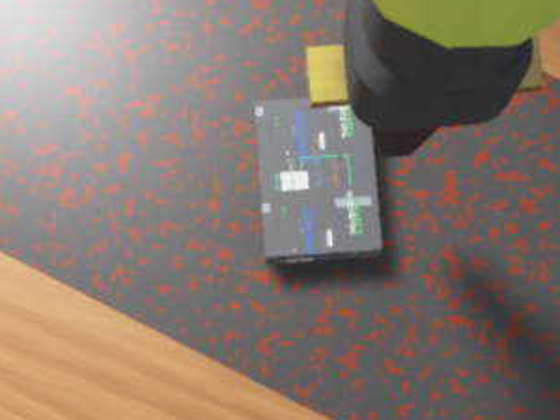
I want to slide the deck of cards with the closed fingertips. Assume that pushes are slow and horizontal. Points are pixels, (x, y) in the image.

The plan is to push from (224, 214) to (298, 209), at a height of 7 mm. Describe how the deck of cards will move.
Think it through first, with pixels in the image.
In the image, it goes mostly right.
The center of mass is at (317, 178).
The push's line passes below the center of mass.
Pushing right, below the center of mass, turns it counterclockwise.
Answer: It slides, and turns counterclockwise by about 15° (seen from above).
